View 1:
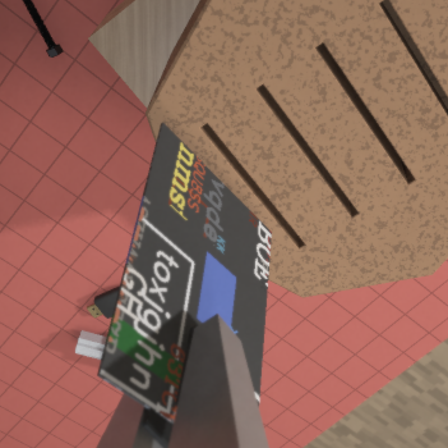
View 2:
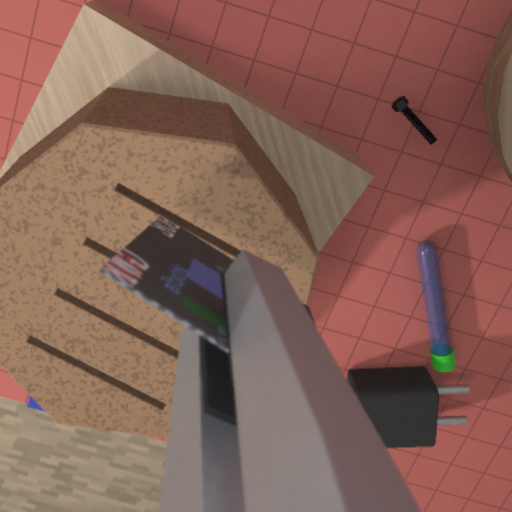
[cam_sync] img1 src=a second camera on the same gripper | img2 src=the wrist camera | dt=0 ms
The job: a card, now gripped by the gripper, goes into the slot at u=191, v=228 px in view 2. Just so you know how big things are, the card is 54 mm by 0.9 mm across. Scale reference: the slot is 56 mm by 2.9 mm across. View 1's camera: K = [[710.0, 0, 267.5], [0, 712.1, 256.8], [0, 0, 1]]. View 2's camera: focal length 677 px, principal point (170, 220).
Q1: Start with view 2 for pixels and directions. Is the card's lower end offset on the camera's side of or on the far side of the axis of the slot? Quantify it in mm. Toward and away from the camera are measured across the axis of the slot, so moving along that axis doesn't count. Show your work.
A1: View 2: tip at (234, 261), slot at (191, 228)
View 1: tip at (220, 181), slot at (255, 189)
Let g be the gap along the axis, d the offset away from view 2's camera, and s the offset to the right in view 2
s ≈ 13.5 mm
In view 2 it looks 9.8 mm out along the axis: 0.38 g + 0.92 d - 0.07 s = 9.8
In view 1 it looks -1.7 mm out along the axis: 0.47 g - 0.84 d - 0.26 s = -1.7
Solving: g = 14.2 mm, d = 5.8 mm
Answer: far side, 5.8 mm

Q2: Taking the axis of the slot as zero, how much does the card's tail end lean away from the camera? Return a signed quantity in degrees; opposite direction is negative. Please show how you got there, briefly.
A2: If it were straight, the card would be seen about 25° from end-on
It's seen about 11° from end-on
Its tail end leans 25 - 11 = 14° towards the camera, so its tip points away from the camera
Answer: -14

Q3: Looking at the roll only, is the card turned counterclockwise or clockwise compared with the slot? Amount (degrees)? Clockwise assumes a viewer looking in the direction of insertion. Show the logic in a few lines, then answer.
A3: Across its tip, its midline runs from (164, 218) to (304, 305)
Matched to the slot, that would run from (164, 218) to (305, 305)
So it's rolled about 0°
Answer: 0°

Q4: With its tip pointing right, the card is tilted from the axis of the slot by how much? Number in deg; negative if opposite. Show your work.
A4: Tip at (234, 261)
50 mm back along its center line: (229, 300)
If it were straight, that would be at (242, 348)
The difference has a component of 12.8 px left
At about 4.18 px/mm, that's 12.8 / 4.18 = 3.1 mm
Its tail end leans asin(3.1 / 50) = 4° that way, so its tip points right
Answer: 4
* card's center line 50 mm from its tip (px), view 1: (201, 307)
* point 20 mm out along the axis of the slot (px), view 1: (253, 219)
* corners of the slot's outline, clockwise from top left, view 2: (118, 183), (265, 264), (260, 271), (114, 190)
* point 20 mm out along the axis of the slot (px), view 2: (189, 252)
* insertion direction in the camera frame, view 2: [0.05, -0.36, 0.93]
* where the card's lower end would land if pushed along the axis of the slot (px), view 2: (232, 243)
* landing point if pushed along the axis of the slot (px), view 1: (223, 160)

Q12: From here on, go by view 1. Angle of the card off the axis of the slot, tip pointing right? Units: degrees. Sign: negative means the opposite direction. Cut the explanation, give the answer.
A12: 0
